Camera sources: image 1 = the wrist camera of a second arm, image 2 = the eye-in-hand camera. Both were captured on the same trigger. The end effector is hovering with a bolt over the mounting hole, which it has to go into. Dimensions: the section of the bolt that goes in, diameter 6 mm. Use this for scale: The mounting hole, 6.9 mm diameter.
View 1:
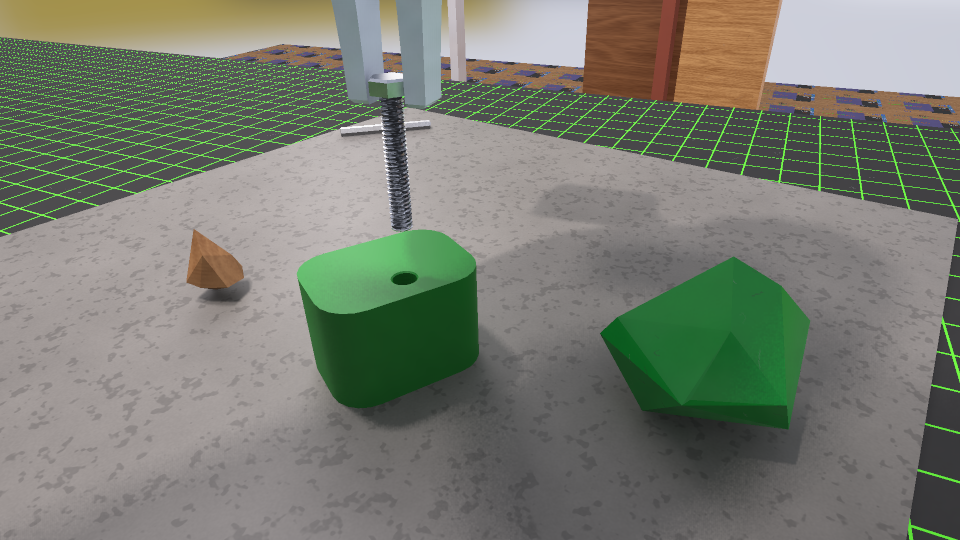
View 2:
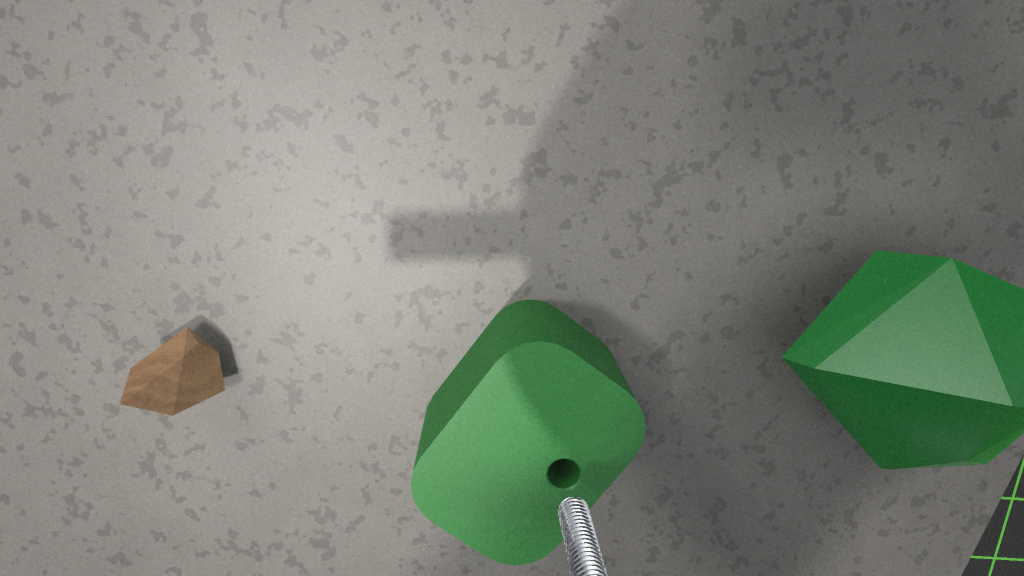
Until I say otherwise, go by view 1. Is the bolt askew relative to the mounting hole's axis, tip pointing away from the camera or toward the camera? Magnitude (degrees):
Toward, 1.0 deg

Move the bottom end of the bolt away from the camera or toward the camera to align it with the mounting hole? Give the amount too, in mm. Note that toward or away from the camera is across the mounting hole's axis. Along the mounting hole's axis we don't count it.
Toward, 1.2 mm

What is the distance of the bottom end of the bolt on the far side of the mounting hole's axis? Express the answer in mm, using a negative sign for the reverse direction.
+1.2

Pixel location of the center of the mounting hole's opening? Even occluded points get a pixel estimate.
(404, 277)

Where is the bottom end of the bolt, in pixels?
(402, 227)

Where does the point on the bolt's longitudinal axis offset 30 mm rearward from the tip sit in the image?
(392, 116)

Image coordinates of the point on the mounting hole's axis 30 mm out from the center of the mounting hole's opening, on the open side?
(393, 177)

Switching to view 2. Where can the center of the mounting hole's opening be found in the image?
(563, 474)

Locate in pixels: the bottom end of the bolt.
(573, 509)

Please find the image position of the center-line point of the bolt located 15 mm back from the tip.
(584, 558)

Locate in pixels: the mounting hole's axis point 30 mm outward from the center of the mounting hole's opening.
(583, 566)

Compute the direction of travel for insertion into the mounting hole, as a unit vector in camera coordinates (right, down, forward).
[-0.03, -0.24, 0.97]

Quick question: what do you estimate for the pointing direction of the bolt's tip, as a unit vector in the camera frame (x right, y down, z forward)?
[-0.04, -0.22, 0.98]

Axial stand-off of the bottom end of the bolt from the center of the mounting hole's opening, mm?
15.2 mm

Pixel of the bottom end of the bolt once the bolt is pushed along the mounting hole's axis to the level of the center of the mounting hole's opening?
(564, 468)

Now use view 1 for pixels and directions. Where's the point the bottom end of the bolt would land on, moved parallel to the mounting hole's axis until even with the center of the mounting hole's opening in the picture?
(407, 275)
